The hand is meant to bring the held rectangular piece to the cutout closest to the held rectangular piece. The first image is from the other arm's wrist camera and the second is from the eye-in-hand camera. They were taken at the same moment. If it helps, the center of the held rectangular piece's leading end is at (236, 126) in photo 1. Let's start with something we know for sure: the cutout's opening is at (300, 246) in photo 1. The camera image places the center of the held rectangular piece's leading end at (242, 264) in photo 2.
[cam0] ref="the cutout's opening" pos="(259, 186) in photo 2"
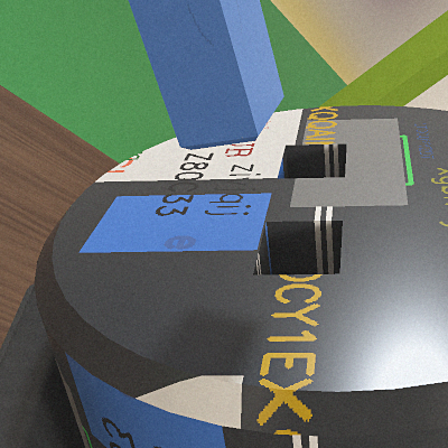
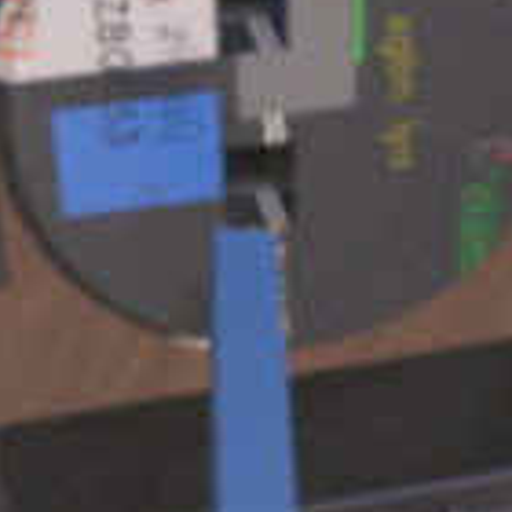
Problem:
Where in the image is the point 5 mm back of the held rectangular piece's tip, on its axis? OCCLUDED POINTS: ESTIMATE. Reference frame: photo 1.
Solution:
(216, 58)
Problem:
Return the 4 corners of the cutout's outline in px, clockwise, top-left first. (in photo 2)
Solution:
(221, 148), (293, 138), (296, 222), (226, 232)
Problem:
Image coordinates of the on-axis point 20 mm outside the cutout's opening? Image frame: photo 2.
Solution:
(302, 290)
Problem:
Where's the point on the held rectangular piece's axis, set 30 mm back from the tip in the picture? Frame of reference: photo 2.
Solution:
(249, 448)
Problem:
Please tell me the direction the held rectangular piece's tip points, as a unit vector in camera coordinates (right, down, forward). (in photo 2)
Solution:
[-0.02, -0.64, 0.77]
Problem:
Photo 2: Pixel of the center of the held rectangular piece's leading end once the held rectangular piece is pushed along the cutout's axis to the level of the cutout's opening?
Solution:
(221, 207)
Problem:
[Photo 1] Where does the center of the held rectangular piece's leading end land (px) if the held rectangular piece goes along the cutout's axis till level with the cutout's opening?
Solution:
(252, 257)
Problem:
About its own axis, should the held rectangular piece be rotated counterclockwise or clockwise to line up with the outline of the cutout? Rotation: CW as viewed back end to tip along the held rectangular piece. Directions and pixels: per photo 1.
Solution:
counterclockwise
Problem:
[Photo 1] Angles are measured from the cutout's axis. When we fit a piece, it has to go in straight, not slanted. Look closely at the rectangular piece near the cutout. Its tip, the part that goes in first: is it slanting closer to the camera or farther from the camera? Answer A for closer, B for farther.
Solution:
A
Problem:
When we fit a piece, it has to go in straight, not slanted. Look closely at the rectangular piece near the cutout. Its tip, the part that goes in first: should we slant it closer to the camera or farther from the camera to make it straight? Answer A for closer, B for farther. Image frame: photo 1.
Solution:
B
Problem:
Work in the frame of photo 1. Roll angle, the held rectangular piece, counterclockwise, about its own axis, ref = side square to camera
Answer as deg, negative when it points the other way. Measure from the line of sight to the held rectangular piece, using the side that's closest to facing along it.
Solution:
-22
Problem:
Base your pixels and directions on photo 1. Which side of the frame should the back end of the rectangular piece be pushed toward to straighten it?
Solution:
Right
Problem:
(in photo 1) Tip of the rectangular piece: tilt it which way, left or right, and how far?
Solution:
10° to the left
